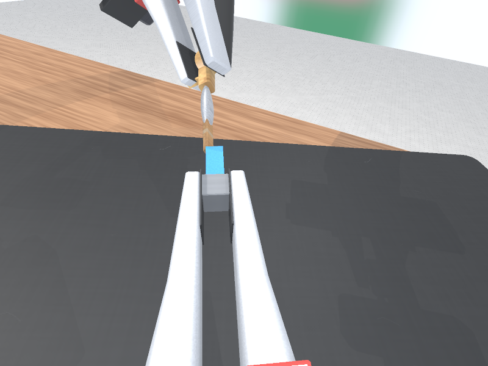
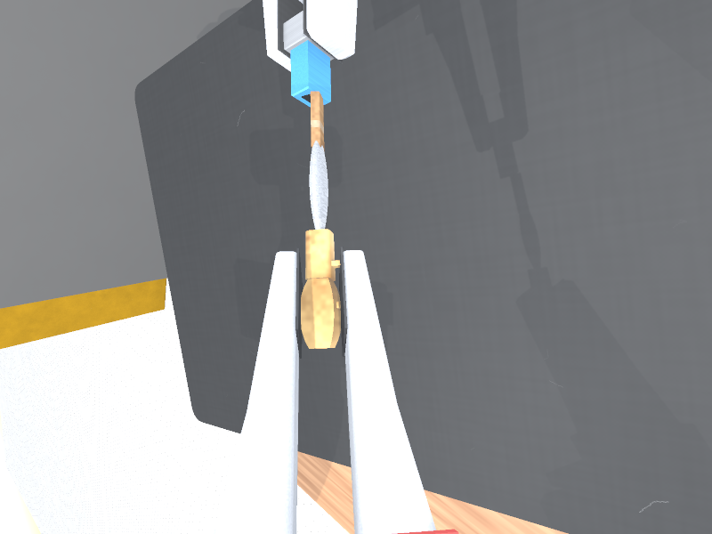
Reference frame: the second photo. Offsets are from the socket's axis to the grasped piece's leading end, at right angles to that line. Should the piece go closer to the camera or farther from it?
Farther
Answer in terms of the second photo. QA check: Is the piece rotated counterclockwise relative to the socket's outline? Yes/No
No
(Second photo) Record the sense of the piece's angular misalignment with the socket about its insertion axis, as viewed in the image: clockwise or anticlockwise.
clockwise
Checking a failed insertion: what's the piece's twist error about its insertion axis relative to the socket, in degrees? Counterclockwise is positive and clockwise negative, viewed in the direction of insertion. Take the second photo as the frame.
-26.0°
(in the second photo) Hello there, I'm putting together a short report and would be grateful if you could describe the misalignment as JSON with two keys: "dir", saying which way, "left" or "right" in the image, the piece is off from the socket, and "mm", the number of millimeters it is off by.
{"dir": "right", "mm": 2}
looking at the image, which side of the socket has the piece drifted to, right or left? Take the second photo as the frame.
right
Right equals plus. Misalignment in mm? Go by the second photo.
2 mm
